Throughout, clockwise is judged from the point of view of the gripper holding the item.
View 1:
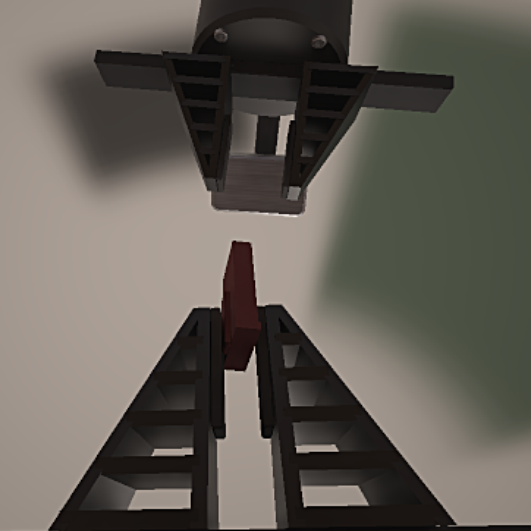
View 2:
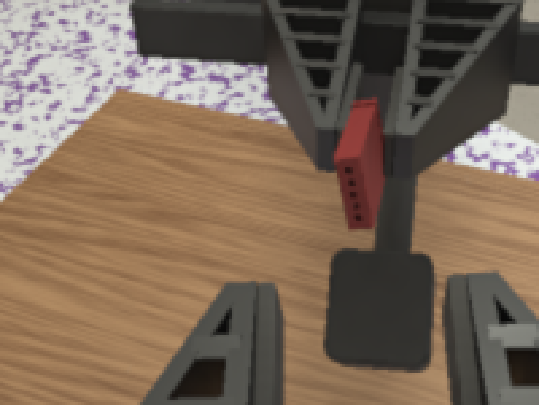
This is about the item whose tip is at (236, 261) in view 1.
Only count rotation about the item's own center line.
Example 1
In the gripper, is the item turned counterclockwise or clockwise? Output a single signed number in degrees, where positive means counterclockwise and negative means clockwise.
-12

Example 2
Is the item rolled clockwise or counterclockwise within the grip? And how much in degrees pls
12 degrees clockwise
